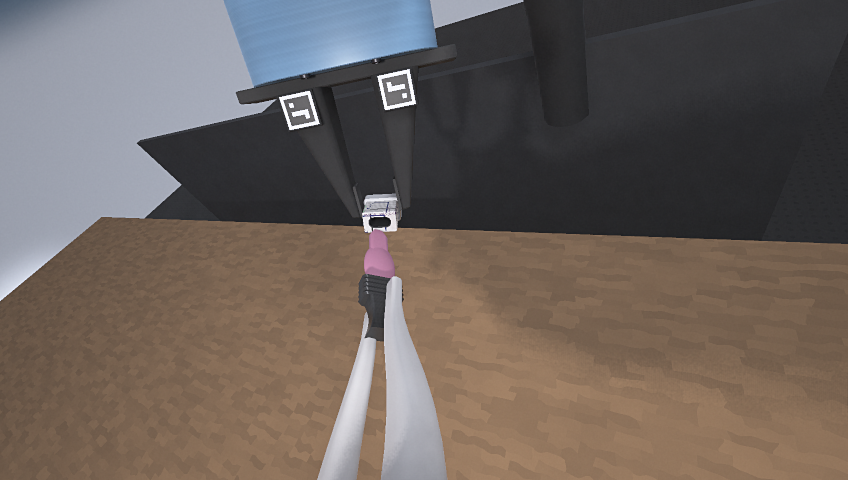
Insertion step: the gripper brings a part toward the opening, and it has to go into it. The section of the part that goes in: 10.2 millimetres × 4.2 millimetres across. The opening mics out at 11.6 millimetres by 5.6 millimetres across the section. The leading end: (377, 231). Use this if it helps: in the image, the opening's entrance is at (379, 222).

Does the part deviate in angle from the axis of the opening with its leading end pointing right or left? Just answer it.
left

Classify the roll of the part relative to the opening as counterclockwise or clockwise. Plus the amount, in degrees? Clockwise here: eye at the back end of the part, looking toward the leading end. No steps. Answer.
27° clockwise

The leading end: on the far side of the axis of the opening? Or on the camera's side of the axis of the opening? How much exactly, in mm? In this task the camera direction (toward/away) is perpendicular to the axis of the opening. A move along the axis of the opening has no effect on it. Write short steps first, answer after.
Leading end at (377, 231), opening at (379, 222)
Gap along the axis ≈ 0.8 mm
Pushed straight in, it lands at (378, 230)
Its miss has a component of 8.4 px away from the camera
Scale that way ≈ 1.61 px/mm
Offset = 8.4 / 1.61 = 5.2 mm
Answer: 5.2 mm to the far side

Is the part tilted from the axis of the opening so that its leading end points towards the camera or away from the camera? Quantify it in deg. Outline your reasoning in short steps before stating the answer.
If it were straight, the part would be seen about 28° from end-on
It's seen about 42° from end-on
Its back end leans 42 - 28 = 14° away from the camera, so its leading end points towards the camera
Answer: 14° towards

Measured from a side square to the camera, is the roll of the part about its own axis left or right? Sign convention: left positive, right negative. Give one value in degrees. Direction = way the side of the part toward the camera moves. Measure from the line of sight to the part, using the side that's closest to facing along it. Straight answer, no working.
-22

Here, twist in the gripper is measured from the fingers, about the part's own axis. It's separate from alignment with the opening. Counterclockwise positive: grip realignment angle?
-12°

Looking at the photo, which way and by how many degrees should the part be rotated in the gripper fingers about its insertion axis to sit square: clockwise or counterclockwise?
clockwise, 12°
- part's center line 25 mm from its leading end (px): (379, 264)
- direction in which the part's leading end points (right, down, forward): [-0.13, -0.69, 0.72]
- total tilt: 17°
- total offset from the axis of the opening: 5.2 mm
